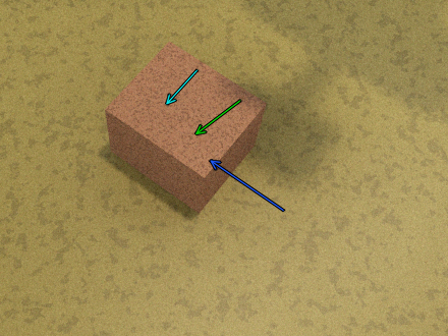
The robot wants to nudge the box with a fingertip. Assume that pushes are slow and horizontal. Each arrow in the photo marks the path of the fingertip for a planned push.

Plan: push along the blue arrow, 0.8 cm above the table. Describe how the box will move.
It slides along with almost no turn.
